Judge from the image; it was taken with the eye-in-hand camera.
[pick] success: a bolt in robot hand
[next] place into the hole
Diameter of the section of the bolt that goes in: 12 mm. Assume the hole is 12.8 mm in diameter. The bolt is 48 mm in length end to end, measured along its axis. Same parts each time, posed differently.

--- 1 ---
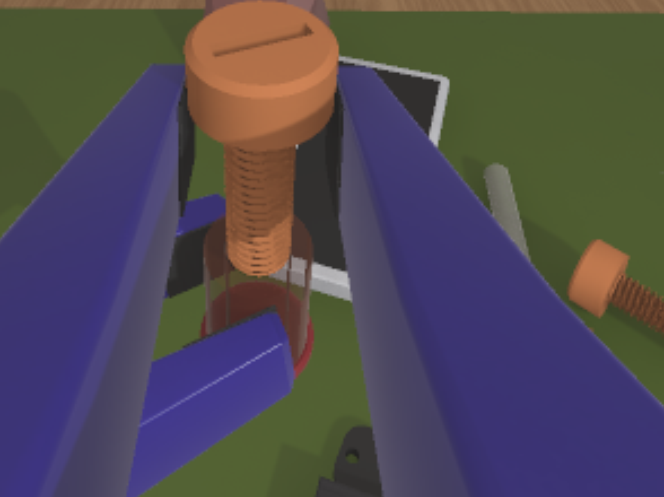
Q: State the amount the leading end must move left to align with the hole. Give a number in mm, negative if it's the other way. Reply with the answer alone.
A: +0.1
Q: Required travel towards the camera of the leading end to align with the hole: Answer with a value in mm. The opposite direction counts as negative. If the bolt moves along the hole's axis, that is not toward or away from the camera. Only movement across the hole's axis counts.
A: -4.0
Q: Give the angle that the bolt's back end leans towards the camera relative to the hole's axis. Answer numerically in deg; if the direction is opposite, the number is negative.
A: 0
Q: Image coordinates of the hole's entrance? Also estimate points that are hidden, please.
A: [258, 247]

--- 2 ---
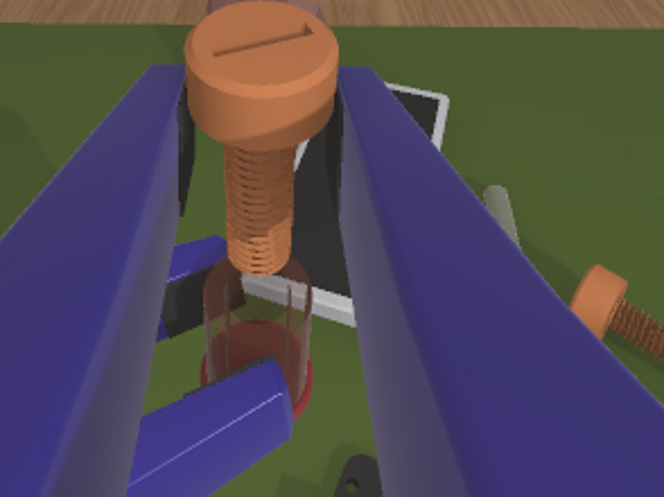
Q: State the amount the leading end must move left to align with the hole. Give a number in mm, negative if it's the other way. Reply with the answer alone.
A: 0.0
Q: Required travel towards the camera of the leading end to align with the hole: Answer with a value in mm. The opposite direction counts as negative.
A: 0.0
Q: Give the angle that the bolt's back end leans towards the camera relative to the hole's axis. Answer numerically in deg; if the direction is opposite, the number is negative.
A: 0
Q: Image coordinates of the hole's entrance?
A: [257, 292]

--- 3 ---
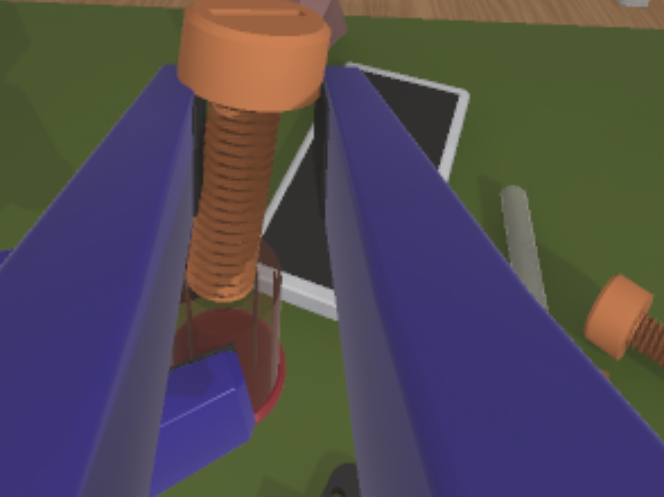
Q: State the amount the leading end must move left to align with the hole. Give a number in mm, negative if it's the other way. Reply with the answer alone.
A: -0.3
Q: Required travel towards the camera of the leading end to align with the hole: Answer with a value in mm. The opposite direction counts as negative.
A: -2.0
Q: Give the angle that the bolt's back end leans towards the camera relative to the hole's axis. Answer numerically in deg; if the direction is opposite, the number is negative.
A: -17
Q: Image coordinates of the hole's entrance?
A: [221, 276]

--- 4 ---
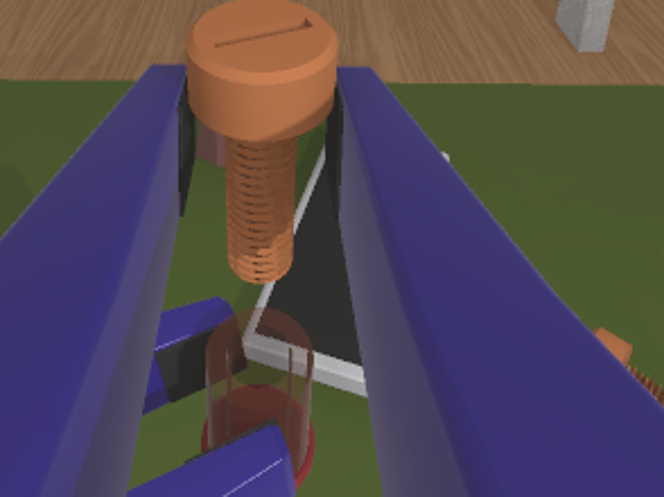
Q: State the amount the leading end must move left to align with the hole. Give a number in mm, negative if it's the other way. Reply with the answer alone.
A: -0.2
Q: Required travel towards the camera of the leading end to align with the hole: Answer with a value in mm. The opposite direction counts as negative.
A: +1.6
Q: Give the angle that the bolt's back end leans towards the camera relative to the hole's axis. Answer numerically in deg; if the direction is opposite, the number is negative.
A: 0
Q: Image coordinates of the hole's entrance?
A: [259, 355]

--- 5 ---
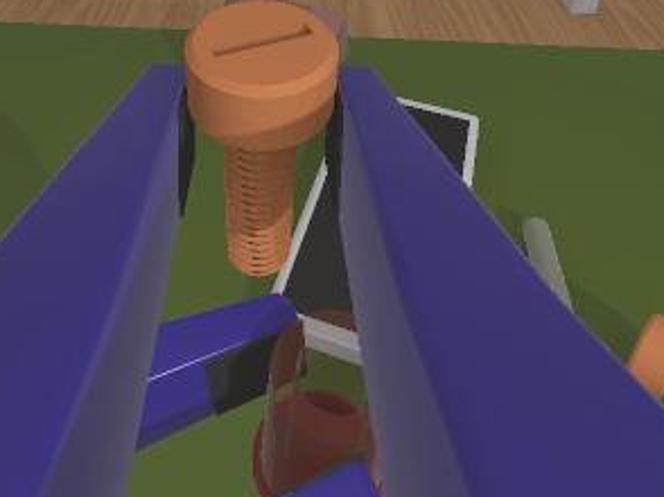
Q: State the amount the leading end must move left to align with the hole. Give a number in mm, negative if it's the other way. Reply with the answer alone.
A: -15.6
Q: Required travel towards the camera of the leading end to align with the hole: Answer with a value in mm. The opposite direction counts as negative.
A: +19.2
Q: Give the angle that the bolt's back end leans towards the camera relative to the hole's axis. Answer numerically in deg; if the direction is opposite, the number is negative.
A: +1
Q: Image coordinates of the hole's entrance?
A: [336, 371]

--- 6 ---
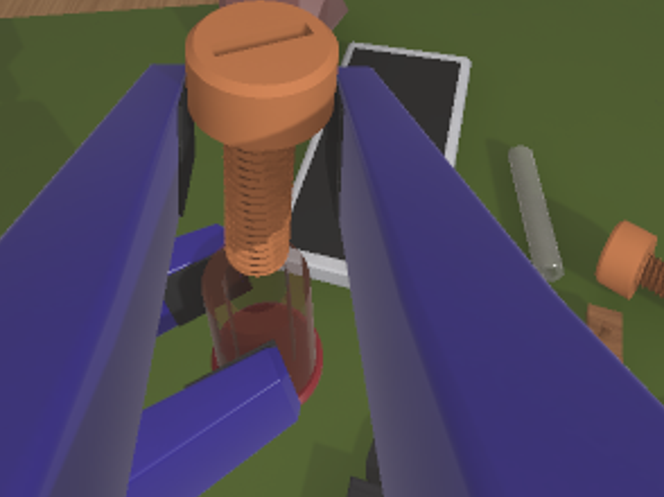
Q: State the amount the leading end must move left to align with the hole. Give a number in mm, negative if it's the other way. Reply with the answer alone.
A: +1.0
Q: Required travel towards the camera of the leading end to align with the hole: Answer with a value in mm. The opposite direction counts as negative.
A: -1.2
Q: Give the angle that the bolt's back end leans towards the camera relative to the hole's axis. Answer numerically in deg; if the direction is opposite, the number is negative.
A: -2
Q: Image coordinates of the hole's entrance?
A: [255, 280]

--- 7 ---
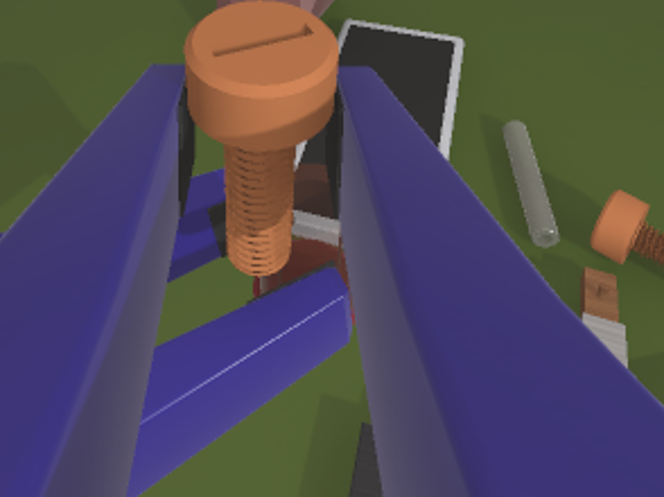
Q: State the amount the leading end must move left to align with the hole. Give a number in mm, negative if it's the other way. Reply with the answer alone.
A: -10.0
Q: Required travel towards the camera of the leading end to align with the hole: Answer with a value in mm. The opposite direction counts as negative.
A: -10.8
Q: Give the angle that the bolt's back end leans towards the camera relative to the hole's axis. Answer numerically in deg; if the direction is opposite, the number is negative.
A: -3
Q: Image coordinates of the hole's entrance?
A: [312, 205]
